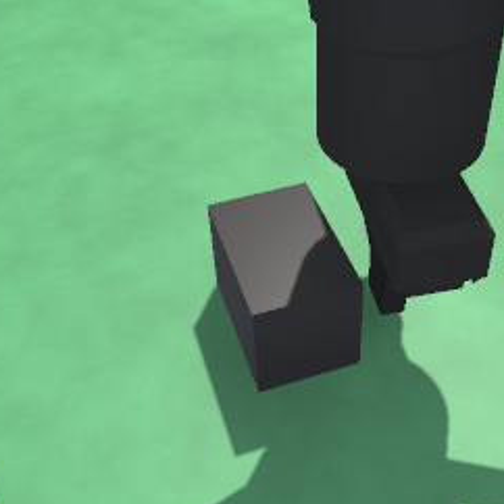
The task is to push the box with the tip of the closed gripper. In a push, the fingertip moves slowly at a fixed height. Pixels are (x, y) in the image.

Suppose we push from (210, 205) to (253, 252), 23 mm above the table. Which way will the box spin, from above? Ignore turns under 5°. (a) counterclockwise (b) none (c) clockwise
b
